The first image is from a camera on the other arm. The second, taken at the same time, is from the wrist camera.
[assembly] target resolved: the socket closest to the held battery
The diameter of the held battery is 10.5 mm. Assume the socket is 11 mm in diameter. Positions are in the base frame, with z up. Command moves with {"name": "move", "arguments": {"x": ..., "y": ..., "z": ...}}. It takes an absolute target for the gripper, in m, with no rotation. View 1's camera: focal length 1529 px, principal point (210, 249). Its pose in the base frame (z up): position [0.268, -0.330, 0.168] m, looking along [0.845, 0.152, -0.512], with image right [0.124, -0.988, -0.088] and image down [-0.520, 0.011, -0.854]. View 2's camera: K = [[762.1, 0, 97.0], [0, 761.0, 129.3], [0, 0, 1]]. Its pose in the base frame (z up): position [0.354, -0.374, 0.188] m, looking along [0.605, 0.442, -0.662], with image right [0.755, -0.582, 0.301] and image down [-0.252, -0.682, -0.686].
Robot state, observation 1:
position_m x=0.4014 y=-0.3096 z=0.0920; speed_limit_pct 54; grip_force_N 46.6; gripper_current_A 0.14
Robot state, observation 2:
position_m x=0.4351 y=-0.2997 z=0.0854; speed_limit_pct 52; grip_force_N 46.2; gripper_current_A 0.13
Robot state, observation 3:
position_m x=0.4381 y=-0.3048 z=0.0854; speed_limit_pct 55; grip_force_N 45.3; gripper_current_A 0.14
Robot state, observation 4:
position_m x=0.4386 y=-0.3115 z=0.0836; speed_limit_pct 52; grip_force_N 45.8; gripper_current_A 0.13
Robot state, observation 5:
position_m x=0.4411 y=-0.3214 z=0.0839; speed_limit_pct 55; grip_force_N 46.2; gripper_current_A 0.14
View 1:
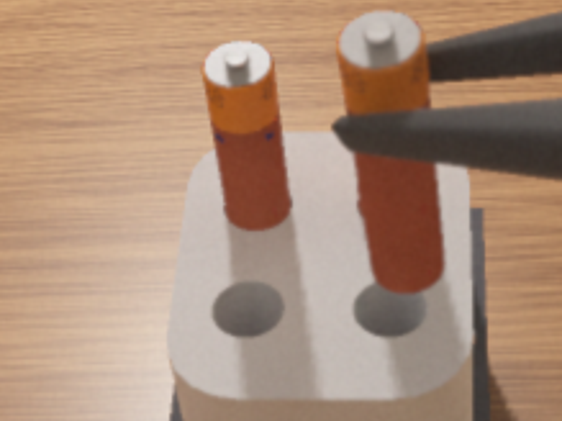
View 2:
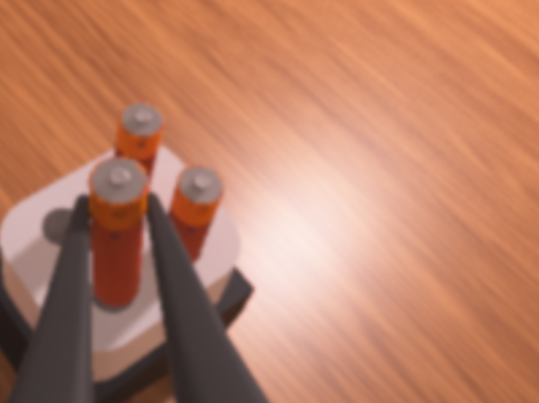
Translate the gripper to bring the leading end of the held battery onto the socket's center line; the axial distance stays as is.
{"name": "move", "arguments": {"x": 0.4433, "y": -0.3184, "z": 0.0846}}
